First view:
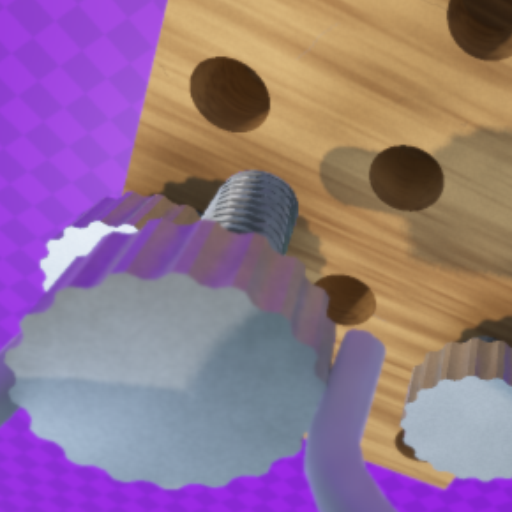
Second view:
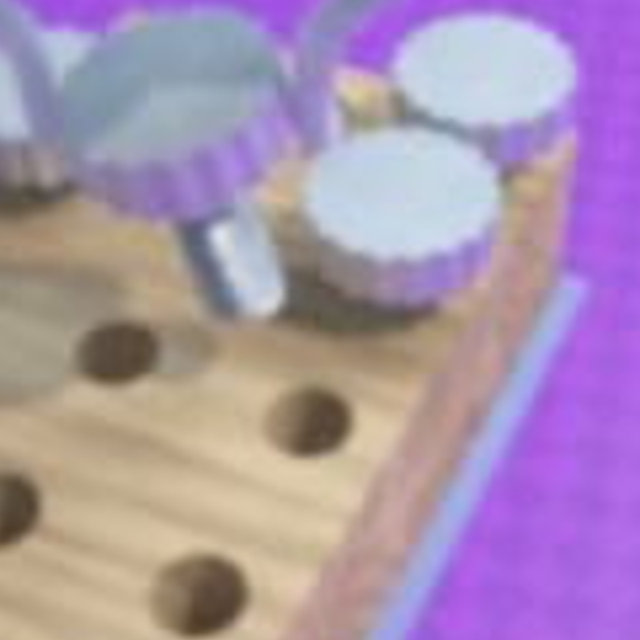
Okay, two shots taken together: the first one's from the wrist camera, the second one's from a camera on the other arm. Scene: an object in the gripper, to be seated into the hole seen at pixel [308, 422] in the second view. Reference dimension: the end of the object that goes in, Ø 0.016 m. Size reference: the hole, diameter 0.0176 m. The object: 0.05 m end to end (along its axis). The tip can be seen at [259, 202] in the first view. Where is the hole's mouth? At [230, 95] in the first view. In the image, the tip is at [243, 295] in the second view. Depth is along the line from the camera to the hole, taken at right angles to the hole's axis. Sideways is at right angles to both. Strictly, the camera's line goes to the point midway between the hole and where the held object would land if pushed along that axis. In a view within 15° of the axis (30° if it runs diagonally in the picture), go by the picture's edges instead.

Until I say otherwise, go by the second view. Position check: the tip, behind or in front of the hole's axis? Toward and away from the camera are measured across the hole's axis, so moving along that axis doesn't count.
behind

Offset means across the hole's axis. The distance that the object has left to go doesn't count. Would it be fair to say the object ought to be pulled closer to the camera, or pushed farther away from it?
pulled

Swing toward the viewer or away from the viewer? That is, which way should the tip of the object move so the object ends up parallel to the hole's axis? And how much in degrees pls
toward, 1.2°

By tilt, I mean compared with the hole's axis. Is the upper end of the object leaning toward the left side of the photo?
Yes

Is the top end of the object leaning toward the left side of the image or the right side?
Left side

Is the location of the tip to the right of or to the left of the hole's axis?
left
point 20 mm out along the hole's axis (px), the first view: [184, 134]
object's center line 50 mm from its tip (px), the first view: [175, 390]
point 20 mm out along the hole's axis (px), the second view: [303, 349]
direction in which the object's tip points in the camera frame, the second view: [0.21, 0.62, 0.75]
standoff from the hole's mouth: 18.9 mm
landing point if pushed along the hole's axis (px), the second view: [250, 363]
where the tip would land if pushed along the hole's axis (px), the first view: [291, 160]

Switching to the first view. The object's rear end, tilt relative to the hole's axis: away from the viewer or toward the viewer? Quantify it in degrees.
toward, 8.4°

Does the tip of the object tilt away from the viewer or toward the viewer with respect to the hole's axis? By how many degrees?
away, 8.4°

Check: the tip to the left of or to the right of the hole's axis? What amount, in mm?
right, 18.7 mm

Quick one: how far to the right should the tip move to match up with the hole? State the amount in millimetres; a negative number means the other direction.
-18.7
